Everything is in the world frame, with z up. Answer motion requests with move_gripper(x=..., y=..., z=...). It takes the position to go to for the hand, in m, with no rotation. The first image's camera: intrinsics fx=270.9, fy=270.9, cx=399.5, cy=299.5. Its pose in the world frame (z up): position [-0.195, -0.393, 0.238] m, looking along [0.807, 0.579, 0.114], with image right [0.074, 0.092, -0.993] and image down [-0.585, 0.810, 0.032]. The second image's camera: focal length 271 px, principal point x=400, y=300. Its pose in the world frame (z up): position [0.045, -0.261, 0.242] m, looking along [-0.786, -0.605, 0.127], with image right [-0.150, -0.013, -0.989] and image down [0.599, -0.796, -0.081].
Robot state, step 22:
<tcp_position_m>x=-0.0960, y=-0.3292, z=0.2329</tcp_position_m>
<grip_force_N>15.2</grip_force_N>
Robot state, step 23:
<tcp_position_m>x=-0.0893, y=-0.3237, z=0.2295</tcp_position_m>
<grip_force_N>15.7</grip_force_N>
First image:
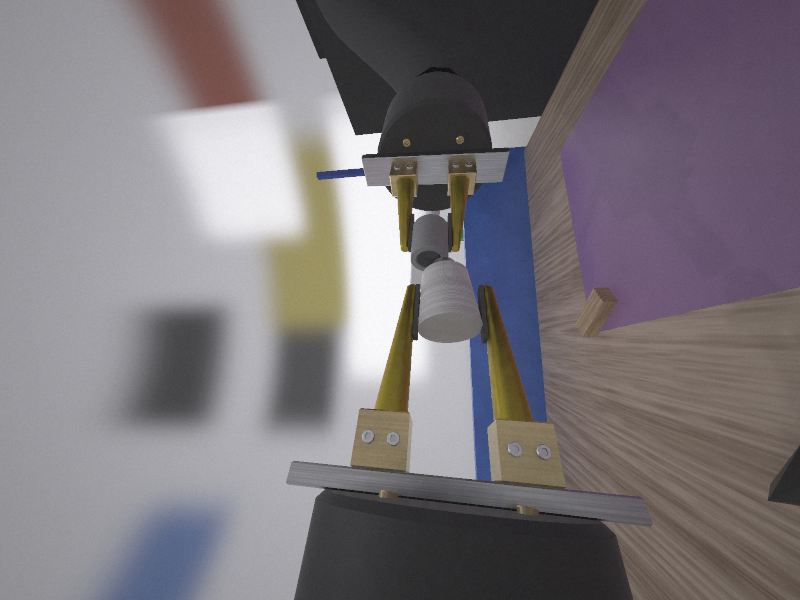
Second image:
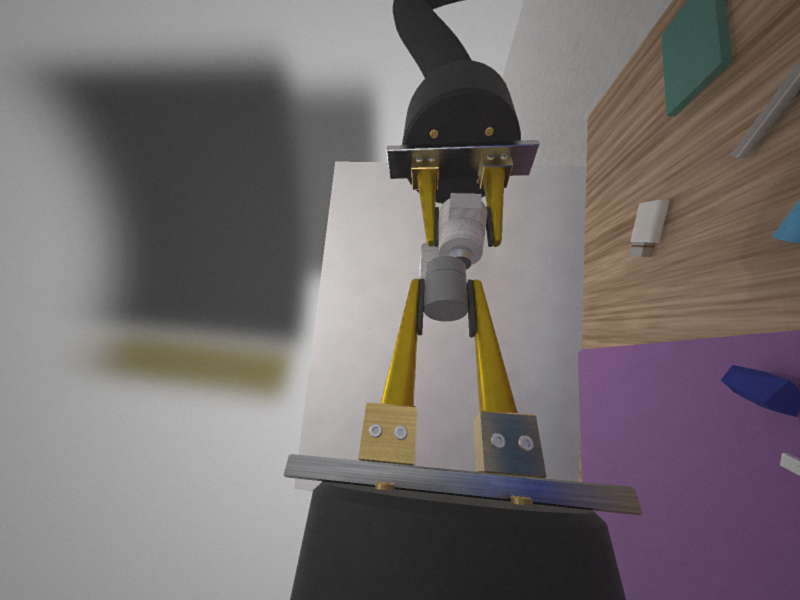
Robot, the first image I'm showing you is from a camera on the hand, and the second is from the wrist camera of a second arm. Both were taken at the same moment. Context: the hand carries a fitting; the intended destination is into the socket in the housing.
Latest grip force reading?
15.7 N
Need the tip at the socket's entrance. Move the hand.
move_gripper(x=-0.0844, y=-0.3240, z=0.2366)
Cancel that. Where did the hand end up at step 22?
x=-0.0960, y=-0.3292, z=0.2329
